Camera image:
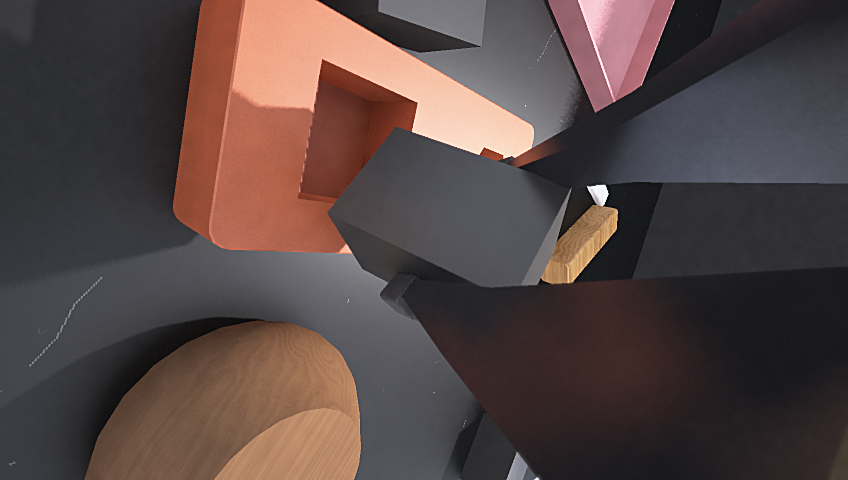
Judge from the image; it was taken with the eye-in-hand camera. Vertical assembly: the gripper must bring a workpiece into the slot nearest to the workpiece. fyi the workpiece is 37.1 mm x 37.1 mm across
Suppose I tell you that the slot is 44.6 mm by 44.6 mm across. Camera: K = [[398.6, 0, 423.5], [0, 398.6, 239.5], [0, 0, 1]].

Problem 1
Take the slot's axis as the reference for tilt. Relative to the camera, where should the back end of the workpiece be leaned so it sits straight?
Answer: Toward the camera

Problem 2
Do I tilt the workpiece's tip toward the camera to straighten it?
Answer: No.

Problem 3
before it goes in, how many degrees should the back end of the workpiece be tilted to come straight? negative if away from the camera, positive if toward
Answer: +17.8°

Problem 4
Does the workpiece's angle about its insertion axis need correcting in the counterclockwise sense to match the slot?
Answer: Yes.

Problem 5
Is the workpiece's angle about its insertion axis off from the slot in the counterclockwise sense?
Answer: No.

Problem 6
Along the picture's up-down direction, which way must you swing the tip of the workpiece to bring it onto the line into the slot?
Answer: Downward

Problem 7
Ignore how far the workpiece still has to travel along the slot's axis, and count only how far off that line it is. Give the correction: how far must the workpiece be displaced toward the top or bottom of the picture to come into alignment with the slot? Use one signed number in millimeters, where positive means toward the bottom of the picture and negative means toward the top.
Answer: -18.4 mm
